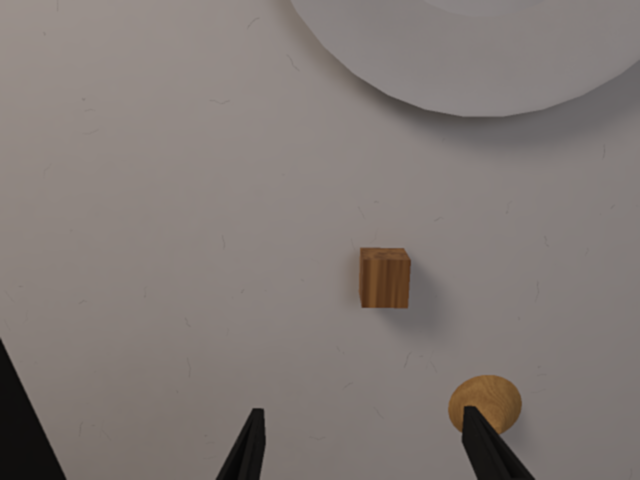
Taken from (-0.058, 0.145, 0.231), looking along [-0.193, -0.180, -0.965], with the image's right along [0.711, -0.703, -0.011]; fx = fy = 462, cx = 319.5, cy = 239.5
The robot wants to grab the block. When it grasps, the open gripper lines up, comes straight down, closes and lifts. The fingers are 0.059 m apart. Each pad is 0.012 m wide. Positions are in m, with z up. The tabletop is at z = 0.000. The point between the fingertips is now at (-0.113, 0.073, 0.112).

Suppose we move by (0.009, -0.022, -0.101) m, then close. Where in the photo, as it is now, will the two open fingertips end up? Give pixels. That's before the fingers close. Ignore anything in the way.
(332, 313) and (447, 311)

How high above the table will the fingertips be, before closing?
0.011 m

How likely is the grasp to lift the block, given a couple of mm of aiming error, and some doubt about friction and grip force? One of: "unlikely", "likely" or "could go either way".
could go either way
